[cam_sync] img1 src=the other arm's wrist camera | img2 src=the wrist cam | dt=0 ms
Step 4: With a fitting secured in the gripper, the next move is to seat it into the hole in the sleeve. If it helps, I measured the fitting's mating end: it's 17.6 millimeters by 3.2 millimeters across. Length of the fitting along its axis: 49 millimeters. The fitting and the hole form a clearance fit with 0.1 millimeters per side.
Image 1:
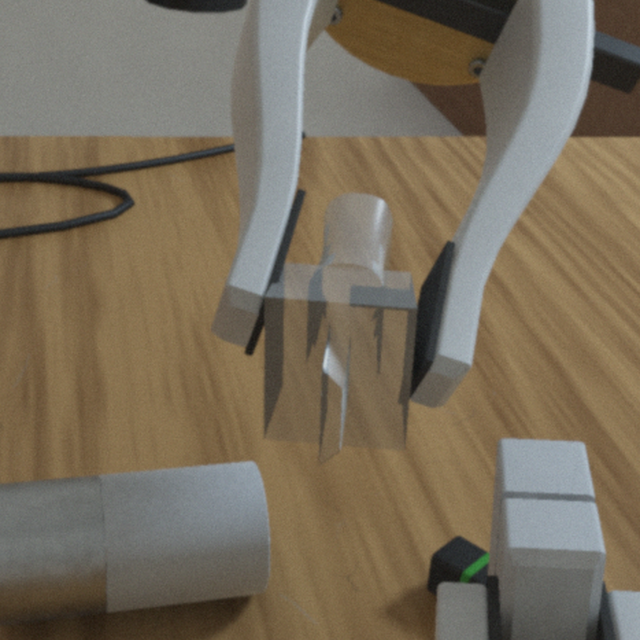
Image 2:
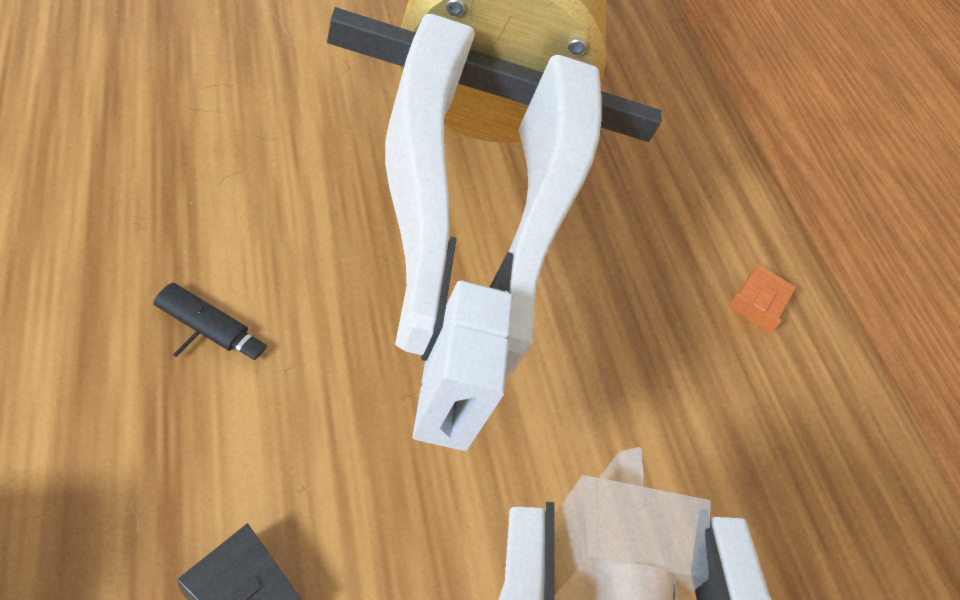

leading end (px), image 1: [330, 420]
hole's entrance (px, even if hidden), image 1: [534, 519]
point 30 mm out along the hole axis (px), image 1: [521, 404]
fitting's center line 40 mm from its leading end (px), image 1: [352, 279]
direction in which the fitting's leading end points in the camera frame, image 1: [-0.06, 0.52, -0.85]
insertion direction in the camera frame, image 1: [-0.06, 0.44, -0.89]
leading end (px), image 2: [615, 468]
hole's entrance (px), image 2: [455, 417]
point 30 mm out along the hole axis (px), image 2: [435, 571]
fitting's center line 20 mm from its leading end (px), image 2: [619, 573]
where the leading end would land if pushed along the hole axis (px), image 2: [615, 429]
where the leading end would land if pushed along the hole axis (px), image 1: [324, 452]

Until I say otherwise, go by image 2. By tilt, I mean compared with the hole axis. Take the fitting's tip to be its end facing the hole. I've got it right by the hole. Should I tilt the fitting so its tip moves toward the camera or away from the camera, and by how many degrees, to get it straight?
Tip toward the camera, 5°

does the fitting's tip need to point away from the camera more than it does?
no

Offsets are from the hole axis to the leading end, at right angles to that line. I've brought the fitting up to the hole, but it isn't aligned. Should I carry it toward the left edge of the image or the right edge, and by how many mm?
The left edge, 31 mm

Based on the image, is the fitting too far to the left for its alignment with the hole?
No

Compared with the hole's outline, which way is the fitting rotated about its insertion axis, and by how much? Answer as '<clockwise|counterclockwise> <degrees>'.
counterclockwise 3

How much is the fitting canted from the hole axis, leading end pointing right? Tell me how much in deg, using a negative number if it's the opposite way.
-2

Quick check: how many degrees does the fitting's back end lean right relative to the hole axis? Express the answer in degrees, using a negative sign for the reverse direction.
2

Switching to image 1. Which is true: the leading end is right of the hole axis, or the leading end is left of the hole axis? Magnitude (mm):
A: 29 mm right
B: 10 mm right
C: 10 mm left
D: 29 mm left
D
